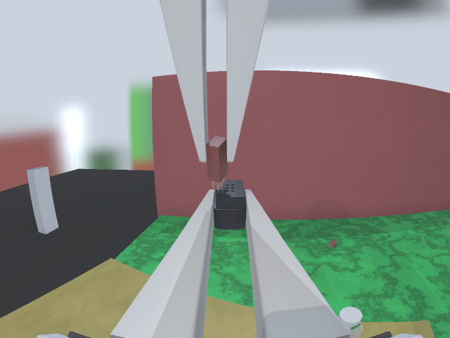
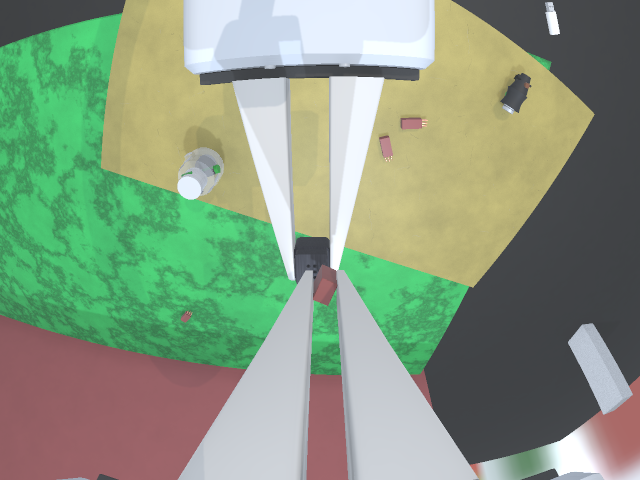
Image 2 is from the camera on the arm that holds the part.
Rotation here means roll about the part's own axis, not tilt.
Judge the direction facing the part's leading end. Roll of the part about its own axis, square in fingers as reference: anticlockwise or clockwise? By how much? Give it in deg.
24.5° anticlockwise

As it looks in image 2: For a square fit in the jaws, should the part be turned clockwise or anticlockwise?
Anticlockwise

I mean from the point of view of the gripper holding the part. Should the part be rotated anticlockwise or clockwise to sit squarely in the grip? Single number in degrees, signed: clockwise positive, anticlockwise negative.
-24.5
